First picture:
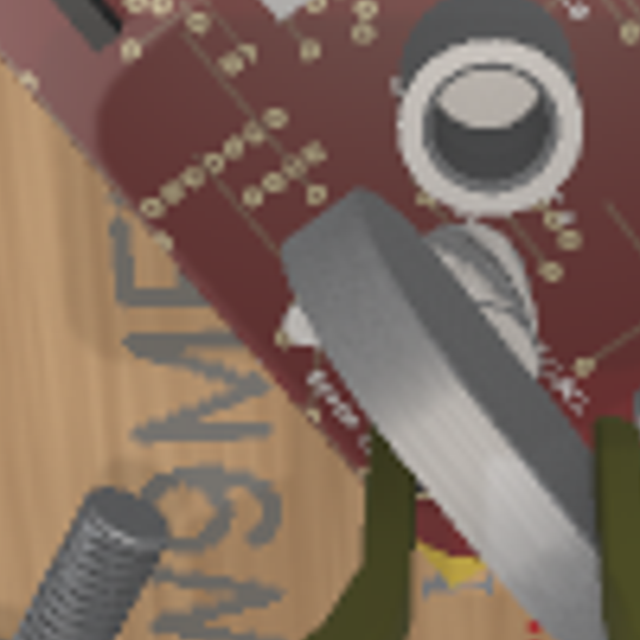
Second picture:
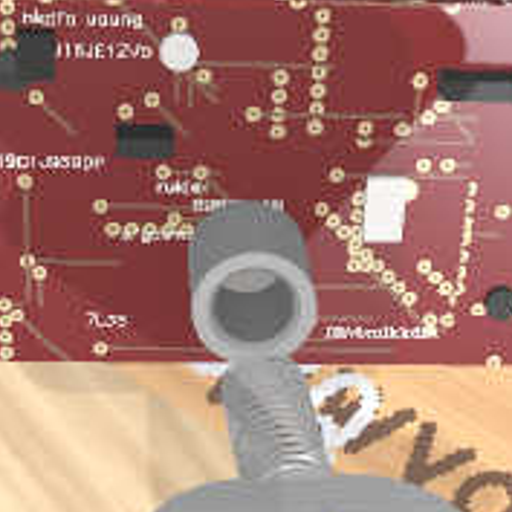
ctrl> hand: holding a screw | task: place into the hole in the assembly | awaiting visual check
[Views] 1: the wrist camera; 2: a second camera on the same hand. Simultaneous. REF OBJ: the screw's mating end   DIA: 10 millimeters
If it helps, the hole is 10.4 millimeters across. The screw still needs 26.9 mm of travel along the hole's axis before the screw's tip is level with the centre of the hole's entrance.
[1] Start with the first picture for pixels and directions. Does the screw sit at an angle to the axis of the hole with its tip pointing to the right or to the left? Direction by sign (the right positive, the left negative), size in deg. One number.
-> -1
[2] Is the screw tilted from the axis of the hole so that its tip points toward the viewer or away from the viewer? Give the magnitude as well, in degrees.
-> away, 6°
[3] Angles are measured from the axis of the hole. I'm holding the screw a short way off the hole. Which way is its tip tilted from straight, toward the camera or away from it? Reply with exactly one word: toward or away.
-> away
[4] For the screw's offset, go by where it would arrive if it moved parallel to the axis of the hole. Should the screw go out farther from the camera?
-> No
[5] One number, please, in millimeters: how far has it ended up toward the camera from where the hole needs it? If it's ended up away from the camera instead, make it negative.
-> -3.2 mm
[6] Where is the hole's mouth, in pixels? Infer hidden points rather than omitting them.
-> [490, 128]
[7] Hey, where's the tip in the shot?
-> [463, 280]
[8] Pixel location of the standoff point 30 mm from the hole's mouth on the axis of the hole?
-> [499, 255]
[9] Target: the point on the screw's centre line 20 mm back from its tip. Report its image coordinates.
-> [471, 359]
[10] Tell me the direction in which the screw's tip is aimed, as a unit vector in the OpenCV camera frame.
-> [-0.02, -0.29, 0.96]
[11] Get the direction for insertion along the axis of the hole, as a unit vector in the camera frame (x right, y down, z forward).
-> [-0.01, -0.39, 0.92]
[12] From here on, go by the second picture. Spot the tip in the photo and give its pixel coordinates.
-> [262, 385]
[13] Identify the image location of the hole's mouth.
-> [254, 310]
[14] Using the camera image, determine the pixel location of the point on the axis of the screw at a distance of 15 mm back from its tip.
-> [282, 463]
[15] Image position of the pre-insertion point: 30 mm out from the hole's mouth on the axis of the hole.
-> [272, 430]
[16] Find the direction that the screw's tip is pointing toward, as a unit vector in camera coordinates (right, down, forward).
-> [-0.14, -0.61, 0.78]
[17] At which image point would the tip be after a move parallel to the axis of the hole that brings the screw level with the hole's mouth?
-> [247, 281]
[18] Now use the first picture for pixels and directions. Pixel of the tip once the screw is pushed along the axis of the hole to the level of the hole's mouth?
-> [460, 164]
